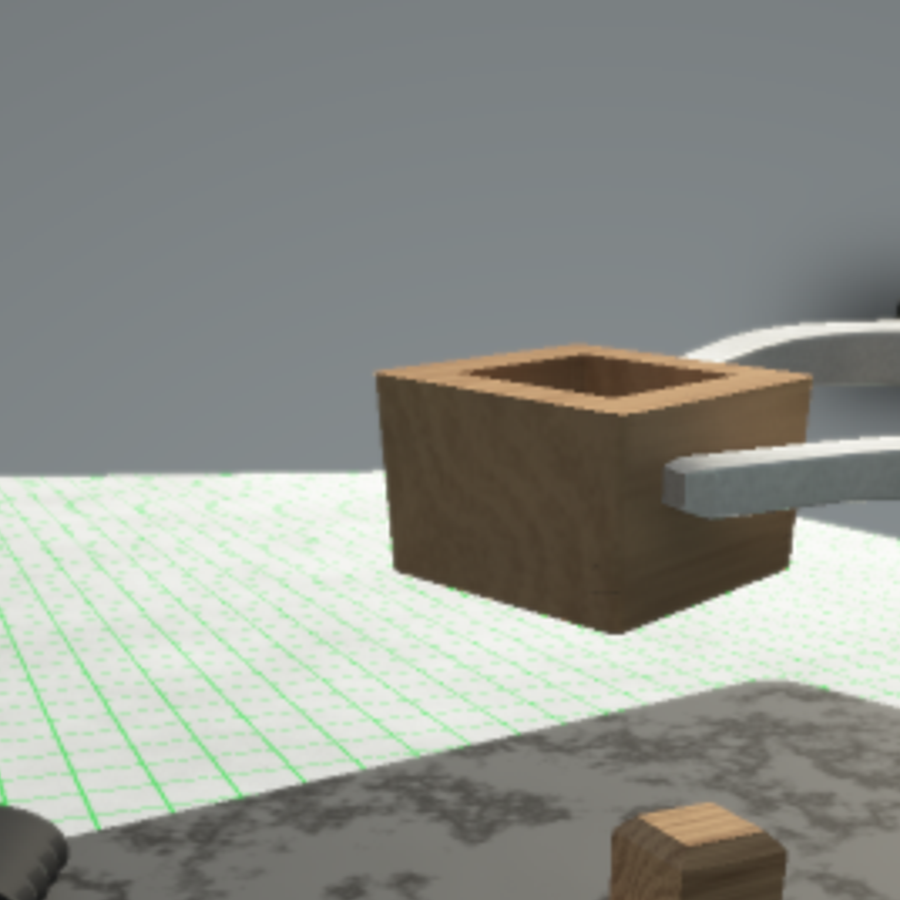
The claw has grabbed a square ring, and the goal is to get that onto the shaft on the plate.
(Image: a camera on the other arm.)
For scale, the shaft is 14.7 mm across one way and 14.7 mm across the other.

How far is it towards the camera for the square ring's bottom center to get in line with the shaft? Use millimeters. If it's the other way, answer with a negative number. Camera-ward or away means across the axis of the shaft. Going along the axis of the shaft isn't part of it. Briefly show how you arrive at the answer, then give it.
Bottom at x=594, y=569, shaft at x=700, y=823
Gap along the axis ≈ 25.1 mm
Pushed straight on, it lands at x=588, y=794
Its miss has a component of 23.4 px further from the camera
Scale that way ≈ 2.89 px/mm
Offset = 23.4 / 2.89 = 8.1 mm
Answer: 8.1

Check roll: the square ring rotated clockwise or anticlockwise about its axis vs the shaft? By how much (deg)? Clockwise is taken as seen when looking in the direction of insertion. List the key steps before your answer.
Across its bottom, its midline runs from x=489, y=542 to x=713, y=600
Matched to the shaft, that would run from x=527, y=535 to x=674, y=610
So it's rolled about 20° anticlockwise
Answer: anticlockwise, 20°

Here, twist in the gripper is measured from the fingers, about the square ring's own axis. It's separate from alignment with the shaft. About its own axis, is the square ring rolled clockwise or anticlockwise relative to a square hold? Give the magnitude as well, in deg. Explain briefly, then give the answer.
Across its bottom, its midline runs from x=489, y=542 to x=713, y=600
Square in the fingers, that would run from x=527, y=535 to x=674, y=610
So it's rolled about 20° anticlockwise
Answer: anticlockwise, 20°

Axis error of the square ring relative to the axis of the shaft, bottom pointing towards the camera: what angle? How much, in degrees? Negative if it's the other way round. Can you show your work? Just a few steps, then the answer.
If it were straight, the square ring would be seen about 81° from end-on
It's seen about 75° from end-on
Its top leans 81 - 75 = 6° nearer to the camera, so its bottom points further from the camera
Answer: -6

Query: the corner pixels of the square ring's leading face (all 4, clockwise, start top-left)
x=387, y=571, x=577, y=517, x=795, y=568, x=617, y=638

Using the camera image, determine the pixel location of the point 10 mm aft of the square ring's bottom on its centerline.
x=596, y=467

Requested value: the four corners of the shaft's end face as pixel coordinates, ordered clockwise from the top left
x=636, y=815, x=711, y=802, x=765, y=830, x=688, y=846

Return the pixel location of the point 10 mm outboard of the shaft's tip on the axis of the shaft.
x=707, y=735
